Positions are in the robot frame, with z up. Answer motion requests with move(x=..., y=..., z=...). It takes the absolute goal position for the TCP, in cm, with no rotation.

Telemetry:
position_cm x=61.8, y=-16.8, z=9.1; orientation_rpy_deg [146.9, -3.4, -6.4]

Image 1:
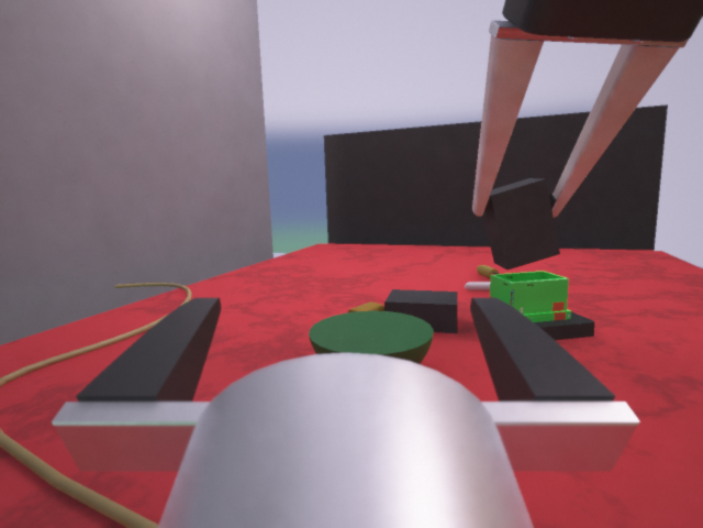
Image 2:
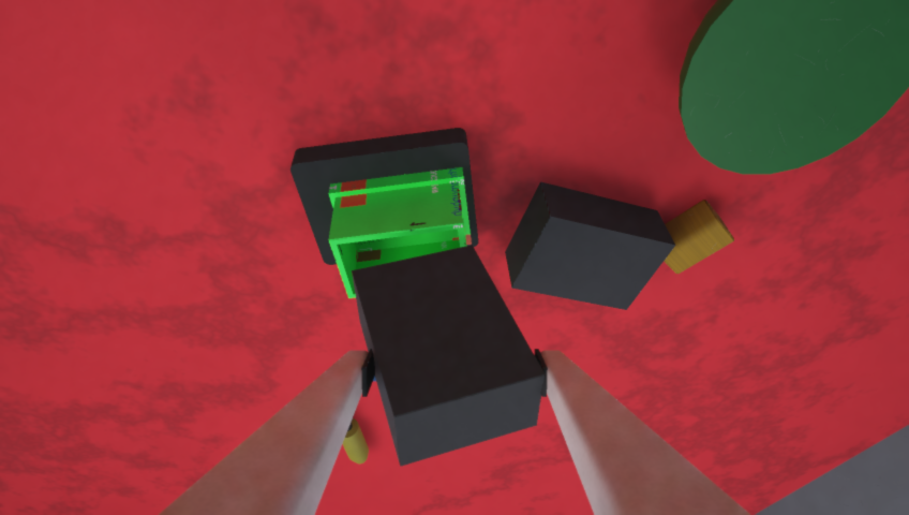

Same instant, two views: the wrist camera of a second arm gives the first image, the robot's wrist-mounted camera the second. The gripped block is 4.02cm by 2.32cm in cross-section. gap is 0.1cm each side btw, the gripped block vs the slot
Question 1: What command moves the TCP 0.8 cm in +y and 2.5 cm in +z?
move(x=61.8, y=-16.0, z=11.6)
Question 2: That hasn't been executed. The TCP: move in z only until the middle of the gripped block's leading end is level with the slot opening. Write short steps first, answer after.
Now at x=61.8, y=-16.8, z=9.1
Move by x=0.0, y=0.0, z=-1.4
x: 61.8 + 0.0 = 61.8
y: -16.8 + 0.0 = -16.8
z: 9.1 - 1.4 = 7.7
Final answer: move(x=61.8, y=-16.8, z=7.7)
